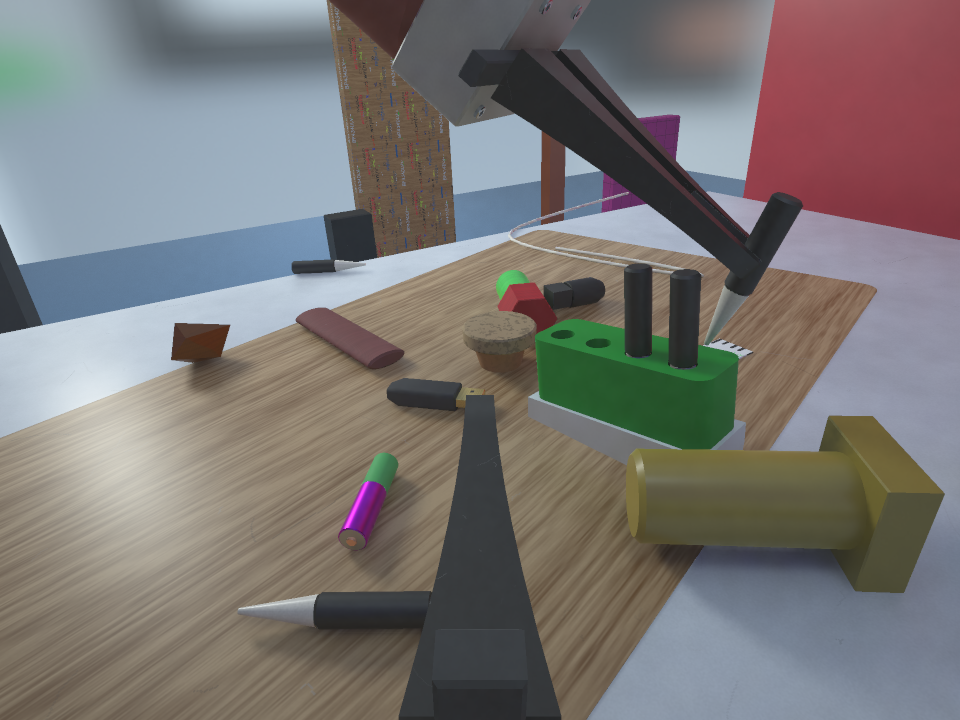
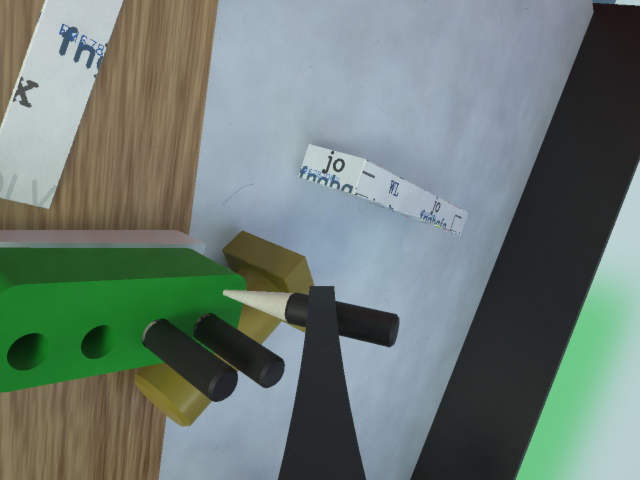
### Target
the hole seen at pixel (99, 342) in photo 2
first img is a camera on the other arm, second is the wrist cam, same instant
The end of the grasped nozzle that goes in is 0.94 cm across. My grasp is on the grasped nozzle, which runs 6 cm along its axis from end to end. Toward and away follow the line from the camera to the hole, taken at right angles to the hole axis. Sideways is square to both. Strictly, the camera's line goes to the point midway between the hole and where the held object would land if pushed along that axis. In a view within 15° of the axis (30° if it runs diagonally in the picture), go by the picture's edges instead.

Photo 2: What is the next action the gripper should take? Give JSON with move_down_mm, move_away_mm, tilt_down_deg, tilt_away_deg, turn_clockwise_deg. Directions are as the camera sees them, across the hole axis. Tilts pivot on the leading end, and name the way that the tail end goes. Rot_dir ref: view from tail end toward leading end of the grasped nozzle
{"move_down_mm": 34.2, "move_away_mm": -25.5, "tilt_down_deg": 18, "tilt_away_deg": -15, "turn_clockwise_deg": 0}
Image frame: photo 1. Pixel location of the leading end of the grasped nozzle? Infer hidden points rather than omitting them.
(706, 344)
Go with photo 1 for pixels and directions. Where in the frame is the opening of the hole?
(598, 343)
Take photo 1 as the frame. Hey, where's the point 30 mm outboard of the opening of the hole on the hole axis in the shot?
(596, 274)
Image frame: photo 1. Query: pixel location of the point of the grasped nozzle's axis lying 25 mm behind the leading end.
(737, 288)
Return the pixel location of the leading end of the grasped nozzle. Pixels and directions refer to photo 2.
(224, 292)
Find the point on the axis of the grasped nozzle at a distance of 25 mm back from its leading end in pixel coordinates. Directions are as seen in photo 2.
(291, 307)
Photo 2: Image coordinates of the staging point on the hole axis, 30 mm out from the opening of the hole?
(154, 391)
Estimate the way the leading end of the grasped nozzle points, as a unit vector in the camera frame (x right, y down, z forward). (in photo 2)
[-0.94, -0.17, 0.30]
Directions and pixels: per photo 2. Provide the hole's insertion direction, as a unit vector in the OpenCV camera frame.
[-0.73, -0.30, 0.61]
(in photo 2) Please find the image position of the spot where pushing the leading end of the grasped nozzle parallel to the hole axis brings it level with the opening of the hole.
(218, 288)
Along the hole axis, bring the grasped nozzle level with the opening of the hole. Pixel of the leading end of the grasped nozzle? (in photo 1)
(705, 351)
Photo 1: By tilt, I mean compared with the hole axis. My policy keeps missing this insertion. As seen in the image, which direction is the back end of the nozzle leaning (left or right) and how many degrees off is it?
Right, 22 degrees
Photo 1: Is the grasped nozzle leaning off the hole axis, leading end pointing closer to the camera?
No
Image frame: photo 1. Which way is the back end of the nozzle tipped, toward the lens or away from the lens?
Toward the lens
